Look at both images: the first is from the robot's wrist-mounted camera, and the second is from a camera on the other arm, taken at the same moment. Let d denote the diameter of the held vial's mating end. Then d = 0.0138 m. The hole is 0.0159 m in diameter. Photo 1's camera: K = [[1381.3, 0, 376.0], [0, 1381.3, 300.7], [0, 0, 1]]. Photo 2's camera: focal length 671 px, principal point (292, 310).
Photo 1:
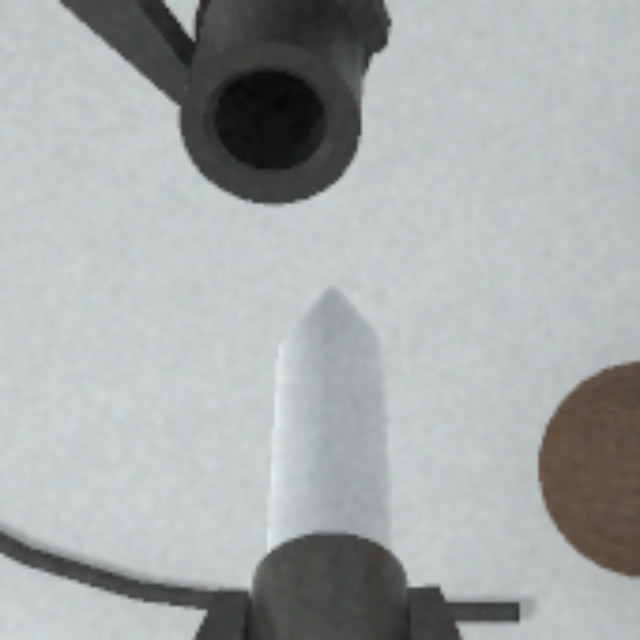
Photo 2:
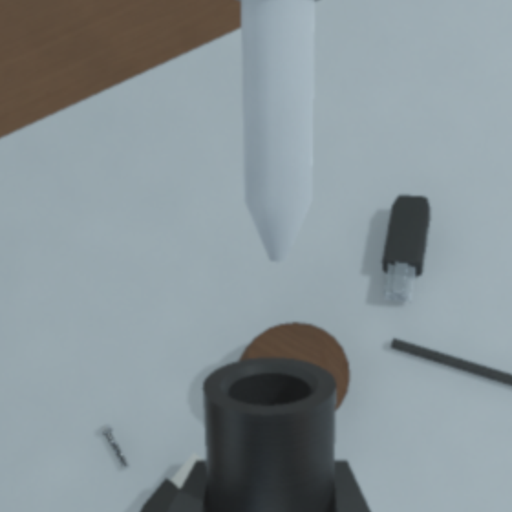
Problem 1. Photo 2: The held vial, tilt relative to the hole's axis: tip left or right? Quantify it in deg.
0°

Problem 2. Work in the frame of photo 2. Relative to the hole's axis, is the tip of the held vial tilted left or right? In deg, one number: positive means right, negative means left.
0

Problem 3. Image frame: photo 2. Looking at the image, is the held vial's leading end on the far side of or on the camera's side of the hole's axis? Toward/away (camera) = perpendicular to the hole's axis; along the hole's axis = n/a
far side

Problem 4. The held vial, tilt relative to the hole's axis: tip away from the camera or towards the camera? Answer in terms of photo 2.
towards

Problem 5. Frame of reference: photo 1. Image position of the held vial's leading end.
(332, 298)

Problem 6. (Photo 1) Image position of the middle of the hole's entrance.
(270, 126)

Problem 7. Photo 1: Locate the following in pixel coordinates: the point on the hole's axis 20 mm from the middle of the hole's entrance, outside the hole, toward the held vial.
(258, 198)

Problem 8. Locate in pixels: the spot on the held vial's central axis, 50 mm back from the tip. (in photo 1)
(330, 584)

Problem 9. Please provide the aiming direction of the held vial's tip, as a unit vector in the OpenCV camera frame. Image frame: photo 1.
[-0.02, -0.61, 0.79]

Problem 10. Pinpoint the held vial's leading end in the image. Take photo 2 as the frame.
(277, 260)

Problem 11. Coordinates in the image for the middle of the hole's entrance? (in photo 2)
(269, 383)

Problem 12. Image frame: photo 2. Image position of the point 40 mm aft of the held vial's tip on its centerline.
(277, 54)

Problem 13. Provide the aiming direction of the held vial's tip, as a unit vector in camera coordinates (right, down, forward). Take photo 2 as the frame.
[-0.01, 0.96, 0.27]

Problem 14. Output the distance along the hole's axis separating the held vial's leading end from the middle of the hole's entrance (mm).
19.4 mm

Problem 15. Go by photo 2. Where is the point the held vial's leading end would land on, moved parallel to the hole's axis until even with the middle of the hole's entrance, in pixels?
(278, 347)

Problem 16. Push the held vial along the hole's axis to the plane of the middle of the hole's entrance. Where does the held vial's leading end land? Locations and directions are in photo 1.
(337, 222)

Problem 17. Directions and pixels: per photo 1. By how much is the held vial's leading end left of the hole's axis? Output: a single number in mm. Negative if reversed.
-11.0

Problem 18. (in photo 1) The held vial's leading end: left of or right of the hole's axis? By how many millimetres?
right, 11.0 mm
